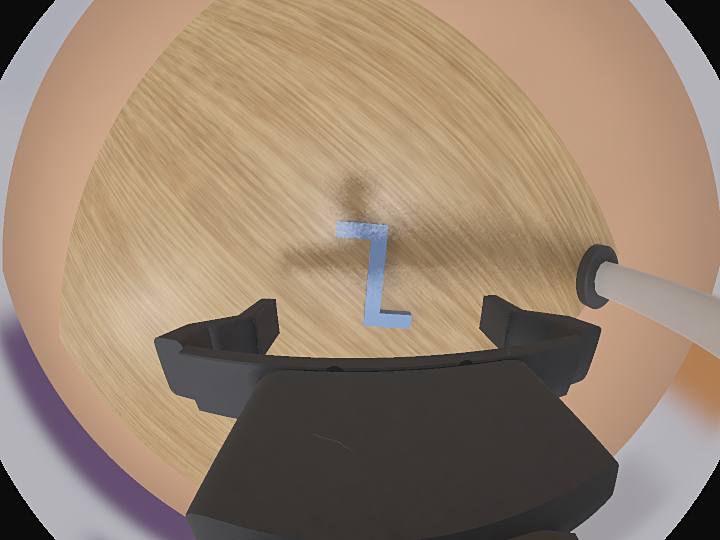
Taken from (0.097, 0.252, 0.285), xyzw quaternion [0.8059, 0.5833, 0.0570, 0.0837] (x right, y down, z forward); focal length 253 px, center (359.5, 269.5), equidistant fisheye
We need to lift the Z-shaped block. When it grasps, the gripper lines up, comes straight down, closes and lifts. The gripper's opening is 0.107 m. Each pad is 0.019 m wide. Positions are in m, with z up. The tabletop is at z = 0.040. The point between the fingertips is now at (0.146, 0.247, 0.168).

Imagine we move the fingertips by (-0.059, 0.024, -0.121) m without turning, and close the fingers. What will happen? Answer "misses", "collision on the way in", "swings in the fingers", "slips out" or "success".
misses
